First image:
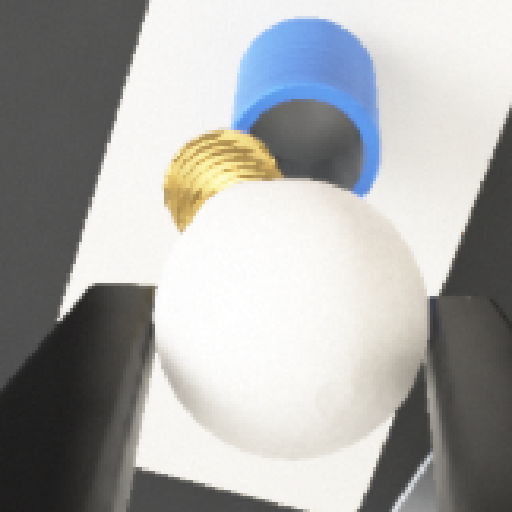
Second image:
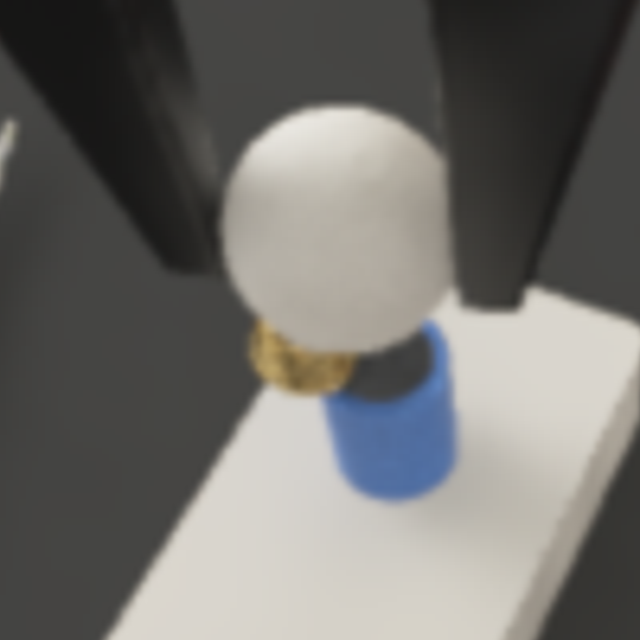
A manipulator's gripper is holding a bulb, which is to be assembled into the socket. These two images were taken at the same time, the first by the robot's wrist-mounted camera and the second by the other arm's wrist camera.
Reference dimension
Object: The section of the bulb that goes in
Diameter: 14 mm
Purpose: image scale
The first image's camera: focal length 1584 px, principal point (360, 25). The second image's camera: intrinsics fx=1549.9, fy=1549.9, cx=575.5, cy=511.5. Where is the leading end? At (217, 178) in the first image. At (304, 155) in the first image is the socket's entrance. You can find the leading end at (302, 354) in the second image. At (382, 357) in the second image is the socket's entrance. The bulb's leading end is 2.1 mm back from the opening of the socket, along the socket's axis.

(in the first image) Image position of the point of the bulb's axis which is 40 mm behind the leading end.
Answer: (318, 367)
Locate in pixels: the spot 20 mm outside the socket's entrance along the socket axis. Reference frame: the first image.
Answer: (301, 231)
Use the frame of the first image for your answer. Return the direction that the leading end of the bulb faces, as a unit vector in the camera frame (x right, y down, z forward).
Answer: [-0.33, -0.38, 0.87]
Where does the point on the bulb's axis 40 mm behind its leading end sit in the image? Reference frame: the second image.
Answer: (360, 189)
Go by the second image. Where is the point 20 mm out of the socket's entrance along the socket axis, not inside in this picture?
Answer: (367, 266)
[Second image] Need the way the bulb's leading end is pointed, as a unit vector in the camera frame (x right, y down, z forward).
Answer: [-0.32, 0.38, 0.87]
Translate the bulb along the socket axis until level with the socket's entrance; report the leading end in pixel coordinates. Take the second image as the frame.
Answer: (304, 363)
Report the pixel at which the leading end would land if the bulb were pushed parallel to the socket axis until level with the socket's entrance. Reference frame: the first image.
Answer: (218, 171)
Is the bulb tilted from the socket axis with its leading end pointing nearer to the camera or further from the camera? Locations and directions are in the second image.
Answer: Further
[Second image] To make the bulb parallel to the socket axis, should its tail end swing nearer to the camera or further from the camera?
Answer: Further
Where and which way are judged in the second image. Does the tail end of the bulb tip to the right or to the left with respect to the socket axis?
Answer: Right
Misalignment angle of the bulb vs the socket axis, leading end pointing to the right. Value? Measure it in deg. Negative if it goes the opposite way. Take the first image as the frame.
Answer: -18
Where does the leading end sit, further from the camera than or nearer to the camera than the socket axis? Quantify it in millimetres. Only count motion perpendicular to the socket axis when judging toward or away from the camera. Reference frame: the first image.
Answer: Further, 3.1 mm
